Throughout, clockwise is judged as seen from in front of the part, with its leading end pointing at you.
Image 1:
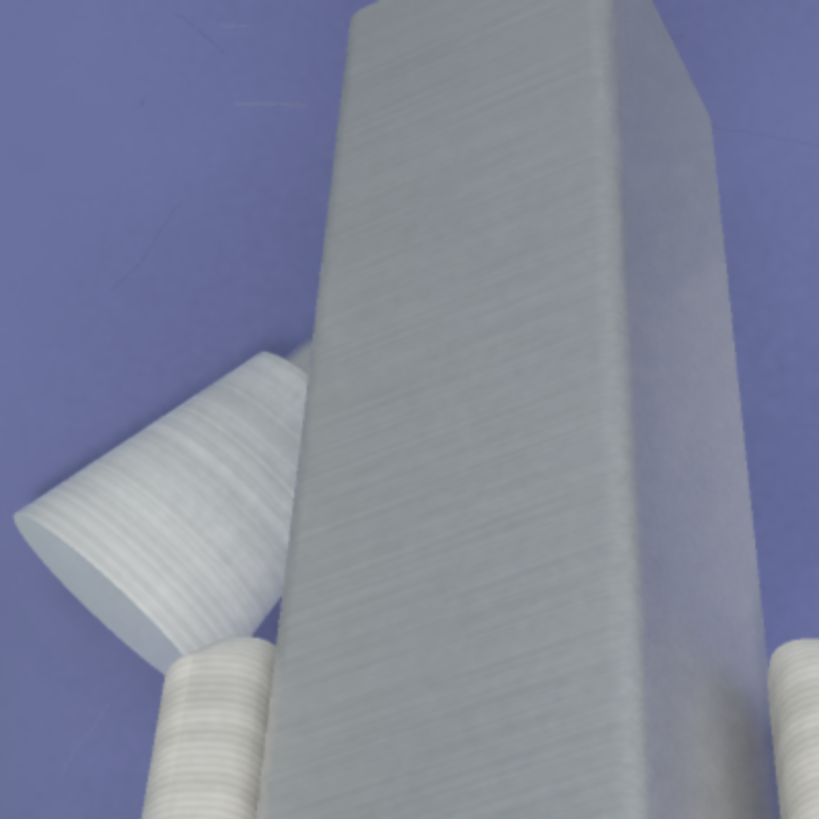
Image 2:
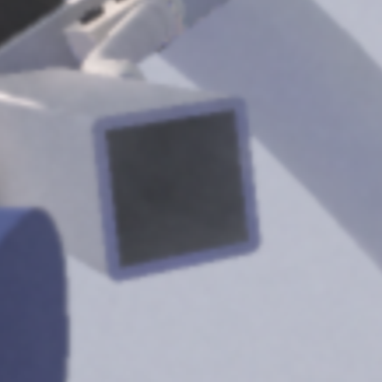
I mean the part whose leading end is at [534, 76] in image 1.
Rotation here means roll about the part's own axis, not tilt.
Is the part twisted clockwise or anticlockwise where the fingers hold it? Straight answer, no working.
clockwise
